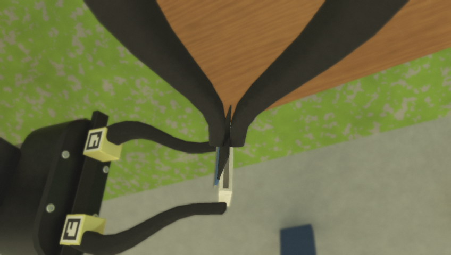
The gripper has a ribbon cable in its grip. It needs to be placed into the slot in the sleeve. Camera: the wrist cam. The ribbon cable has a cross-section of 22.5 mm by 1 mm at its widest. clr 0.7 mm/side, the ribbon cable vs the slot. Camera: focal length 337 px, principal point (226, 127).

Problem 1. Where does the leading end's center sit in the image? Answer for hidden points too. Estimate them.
(216, 164)
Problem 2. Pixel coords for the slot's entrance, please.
(226, 161)
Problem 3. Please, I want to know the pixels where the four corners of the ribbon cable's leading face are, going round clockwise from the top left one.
(216, 141), (218, 142), (215, 189), (212, 189)
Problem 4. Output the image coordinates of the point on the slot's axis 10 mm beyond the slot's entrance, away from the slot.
(227, 153)
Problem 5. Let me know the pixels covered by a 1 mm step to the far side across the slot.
2.1
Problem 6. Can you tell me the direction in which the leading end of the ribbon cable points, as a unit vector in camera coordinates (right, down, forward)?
[-0.19, 0.53, 0.83]
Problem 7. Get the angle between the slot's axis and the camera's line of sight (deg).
19 degrees
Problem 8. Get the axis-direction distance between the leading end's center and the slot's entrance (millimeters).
4.4 mm
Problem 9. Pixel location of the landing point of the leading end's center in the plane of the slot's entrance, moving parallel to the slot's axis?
(215, 167)
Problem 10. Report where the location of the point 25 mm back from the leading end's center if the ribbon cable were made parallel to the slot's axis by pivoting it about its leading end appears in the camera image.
(216, 142)
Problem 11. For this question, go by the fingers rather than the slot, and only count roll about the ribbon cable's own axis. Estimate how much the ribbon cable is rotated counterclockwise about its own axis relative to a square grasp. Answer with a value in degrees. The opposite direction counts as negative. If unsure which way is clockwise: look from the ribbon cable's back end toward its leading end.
-2
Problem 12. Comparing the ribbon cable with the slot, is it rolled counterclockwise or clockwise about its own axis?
Clockwise
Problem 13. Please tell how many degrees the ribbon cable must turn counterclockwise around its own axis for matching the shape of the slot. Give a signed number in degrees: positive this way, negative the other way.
2
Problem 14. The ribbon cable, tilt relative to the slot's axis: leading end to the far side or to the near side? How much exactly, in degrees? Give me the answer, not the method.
Near side, 8 degrees
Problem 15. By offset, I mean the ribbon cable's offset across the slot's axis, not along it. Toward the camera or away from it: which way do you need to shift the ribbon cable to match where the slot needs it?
Away
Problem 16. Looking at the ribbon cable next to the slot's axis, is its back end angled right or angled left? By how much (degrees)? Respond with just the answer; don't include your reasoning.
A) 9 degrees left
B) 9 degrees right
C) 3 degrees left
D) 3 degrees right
B
